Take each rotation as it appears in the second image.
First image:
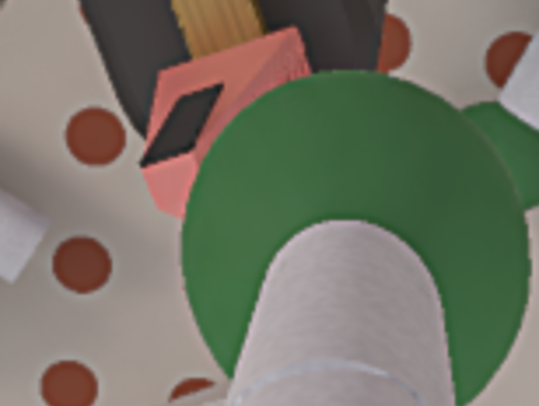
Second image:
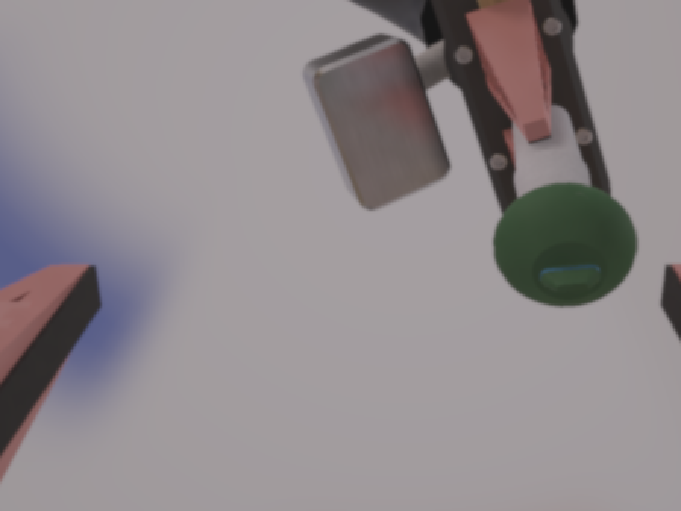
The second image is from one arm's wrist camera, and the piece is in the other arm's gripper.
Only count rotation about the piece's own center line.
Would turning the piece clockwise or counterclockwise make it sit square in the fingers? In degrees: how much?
counterclockwise, 10 degrees

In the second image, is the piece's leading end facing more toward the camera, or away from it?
toward

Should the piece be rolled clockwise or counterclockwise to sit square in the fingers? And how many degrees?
counterclockwise, 10 degrees
